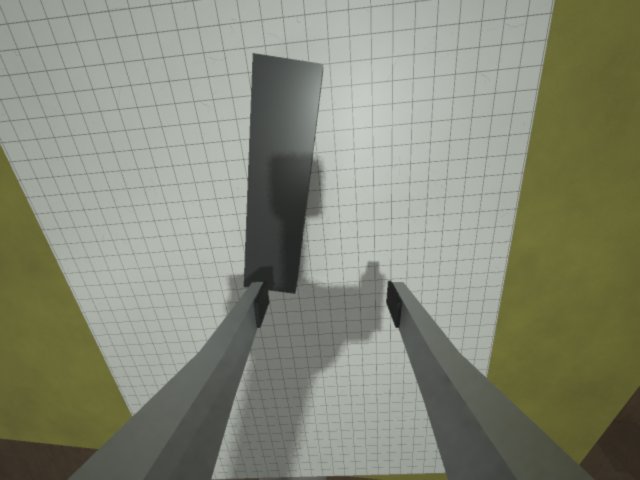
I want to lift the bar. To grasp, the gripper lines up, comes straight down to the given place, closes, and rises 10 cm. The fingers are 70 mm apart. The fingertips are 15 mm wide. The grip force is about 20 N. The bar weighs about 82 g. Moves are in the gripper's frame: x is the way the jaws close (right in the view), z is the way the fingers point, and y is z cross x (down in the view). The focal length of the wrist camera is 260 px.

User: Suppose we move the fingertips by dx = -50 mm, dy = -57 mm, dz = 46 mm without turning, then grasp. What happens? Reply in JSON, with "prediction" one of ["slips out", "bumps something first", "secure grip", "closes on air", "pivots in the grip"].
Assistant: {"prediction": "bumps something first"}

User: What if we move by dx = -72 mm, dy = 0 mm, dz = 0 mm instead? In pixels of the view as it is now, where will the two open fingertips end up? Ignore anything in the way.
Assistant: (149, 292) and (264, 291)

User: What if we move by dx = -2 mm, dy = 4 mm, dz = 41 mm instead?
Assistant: (277, 267) and (371, 267)

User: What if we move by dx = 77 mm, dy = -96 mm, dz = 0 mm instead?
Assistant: (417, 110) and (573, 107)

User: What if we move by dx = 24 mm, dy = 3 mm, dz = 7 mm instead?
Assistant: (309, 290) and (423, 289)
